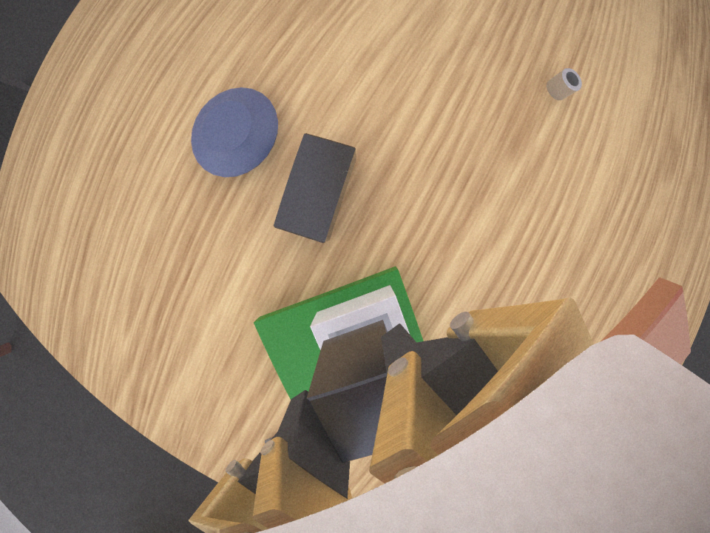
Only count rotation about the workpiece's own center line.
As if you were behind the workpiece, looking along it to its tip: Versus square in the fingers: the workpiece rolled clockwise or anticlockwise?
clockwise
